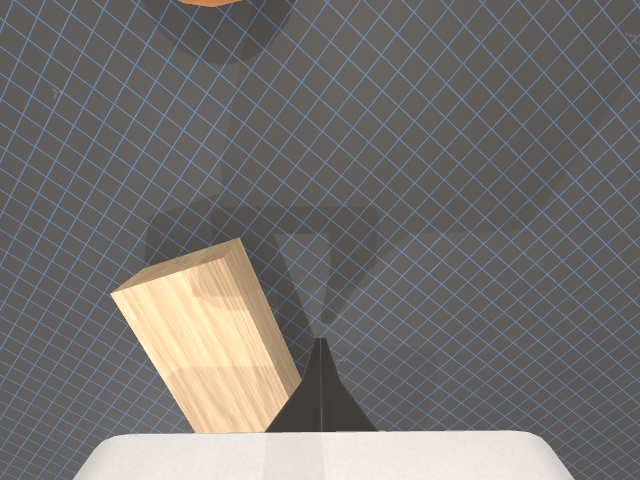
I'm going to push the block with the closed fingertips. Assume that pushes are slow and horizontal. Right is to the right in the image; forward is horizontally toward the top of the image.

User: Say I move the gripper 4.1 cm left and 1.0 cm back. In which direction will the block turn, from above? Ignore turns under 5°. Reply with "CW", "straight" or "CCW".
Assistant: straight
